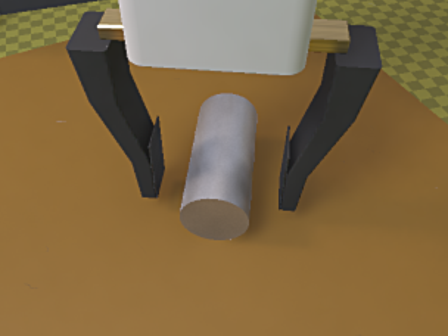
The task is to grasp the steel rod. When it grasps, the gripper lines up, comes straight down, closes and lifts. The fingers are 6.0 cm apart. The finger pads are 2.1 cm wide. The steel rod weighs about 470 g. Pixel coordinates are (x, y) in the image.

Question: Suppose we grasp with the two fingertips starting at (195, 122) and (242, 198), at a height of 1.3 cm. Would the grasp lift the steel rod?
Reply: No.
